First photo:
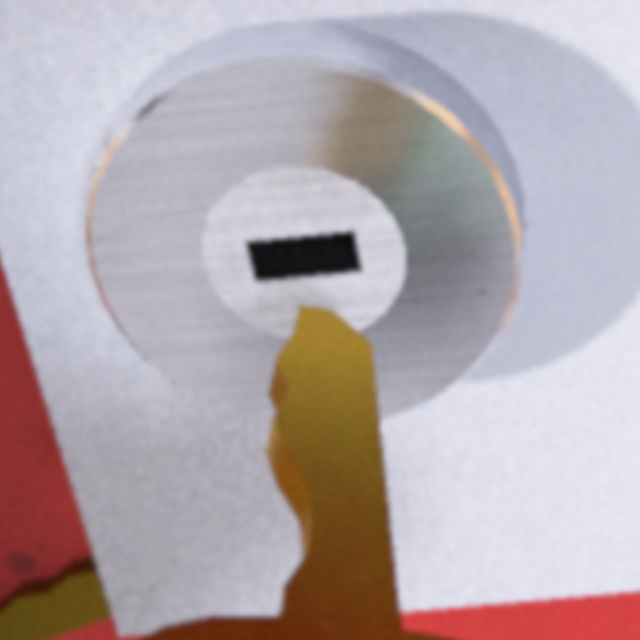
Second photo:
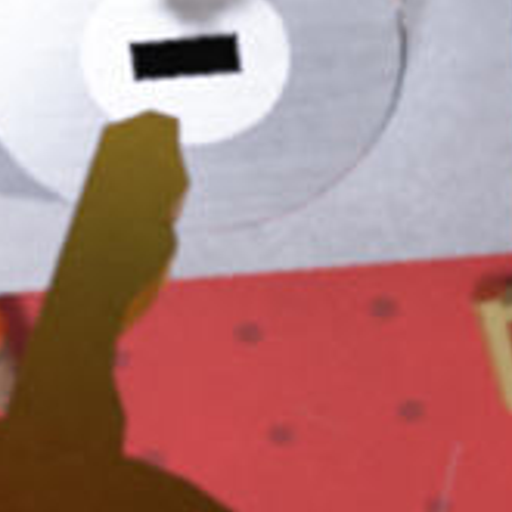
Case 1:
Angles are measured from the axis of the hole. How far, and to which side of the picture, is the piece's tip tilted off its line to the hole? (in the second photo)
7.7° to the right
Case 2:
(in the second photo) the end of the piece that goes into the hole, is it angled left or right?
right
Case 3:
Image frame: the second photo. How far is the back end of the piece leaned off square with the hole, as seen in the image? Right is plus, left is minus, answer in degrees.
-7.7°
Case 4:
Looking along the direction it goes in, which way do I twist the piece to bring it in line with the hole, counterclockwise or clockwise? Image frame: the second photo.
Twist it 20.9° counterclockwise.
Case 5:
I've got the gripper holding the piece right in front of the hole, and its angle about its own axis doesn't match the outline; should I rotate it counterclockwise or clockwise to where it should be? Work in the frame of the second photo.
Rotate it 20.9° counterclockwise.
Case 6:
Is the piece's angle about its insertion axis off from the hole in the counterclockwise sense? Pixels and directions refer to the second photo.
No.
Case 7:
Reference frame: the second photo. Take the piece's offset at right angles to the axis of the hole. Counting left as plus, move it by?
-1.2 mm
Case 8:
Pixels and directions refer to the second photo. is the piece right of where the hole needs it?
no
